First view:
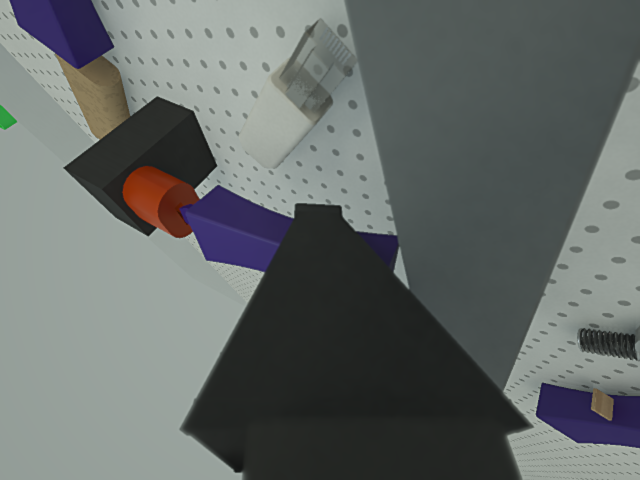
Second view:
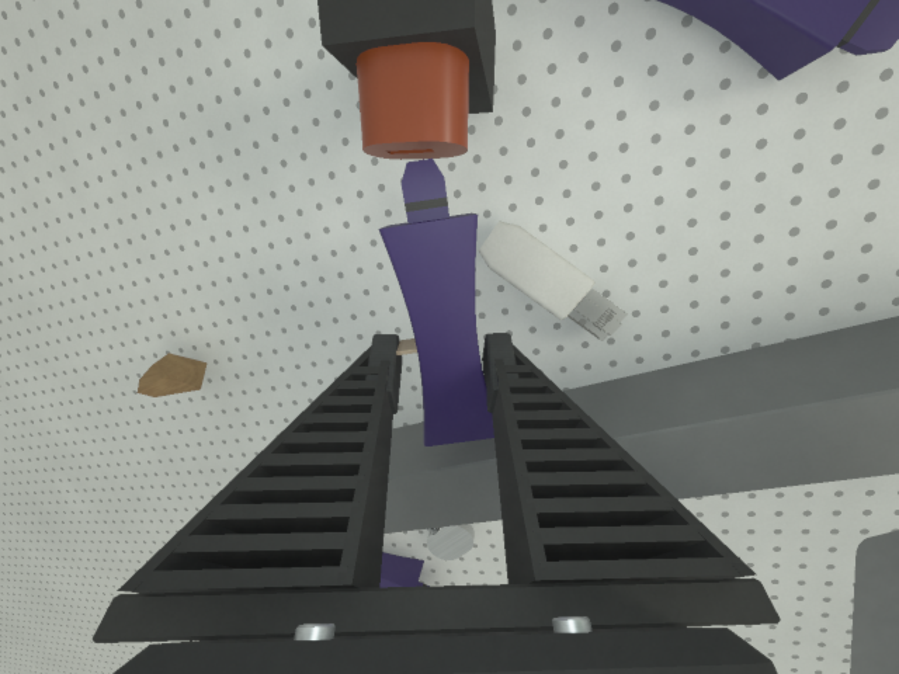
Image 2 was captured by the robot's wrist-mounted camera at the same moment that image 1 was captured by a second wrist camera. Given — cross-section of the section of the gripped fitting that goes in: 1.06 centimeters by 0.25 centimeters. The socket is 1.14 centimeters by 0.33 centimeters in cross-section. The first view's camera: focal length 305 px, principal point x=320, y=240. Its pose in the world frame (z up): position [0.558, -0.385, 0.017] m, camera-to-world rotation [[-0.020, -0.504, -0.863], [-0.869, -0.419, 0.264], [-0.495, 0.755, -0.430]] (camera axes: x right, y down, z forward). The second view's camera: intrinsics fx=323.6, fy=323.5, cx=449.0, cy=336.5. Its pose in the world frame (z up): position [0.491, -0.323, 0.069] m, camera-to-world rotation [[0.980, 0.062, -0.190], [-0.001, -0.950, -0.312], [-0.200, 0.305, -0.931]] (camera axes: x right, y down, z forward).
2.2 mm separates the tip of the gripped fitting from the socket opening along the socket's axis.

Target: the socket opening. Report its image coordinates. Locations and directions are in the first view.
x=184, y=214
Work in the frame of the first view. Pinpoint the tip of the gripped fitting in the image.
x=183, y=214
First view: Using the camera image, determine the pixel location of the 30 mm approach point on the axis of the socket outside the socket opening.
x=247, y=247
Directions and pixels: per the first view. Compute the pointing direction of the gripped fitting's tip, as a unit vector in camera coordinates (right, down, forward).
[-0.90, -0.28, 0.32]
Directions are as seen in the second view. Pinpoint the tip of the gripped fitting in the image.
x=419, y=160
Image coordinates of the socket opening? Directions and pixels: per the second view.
x=410, y=151
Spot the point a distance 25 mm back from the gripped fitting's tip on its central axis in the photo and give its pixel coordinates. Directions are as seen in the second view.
x=435, y=265
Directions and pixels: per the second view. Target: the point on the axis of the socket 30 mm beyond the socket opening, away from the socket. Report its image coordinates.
x=414, y=277
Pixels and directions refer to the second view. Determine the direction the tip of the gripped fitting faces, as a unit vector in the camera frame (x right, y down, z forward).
[-0.14, -0.92, -0.38]
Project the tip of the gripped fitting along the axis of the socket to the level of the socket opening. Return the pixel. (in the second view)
x=419, y=150
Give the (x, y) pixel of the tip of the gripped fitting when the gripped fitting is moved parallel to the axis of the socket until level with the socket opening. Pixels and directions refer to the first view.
x=179, y=211
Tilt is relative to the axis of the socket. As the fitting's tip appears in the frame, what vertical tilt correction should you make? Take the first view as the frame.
Tip tilted up
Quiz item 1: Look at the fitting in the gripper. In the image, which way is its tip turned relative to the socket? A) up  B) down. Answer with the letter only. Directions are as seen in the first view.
B
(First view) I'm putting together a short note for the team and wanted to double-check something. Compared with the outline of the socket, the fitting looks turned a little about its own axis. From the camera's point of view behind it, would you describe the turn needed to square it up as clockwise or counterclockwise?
Counterclockwise
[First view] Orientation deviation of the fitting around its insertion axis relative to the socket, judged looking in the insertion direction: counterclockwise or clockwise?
clockwise
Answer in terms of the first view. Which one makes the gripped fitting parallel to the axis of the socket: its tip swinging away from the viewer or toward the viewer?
toward
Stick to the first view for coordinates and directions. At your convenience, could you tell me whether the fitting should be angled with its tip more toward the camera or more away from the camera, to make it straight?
Toward
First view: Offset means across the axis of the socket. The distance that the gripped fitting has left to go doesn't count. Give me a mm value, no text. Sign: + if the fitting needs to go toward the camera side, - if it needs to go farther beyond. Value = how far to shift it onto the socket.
-3
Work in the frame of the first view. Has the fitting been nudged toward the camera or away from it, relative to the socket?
Toward it
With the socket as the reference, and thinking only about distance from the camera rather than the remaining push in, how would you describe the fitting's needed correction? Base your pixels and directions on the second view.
Further from the camera
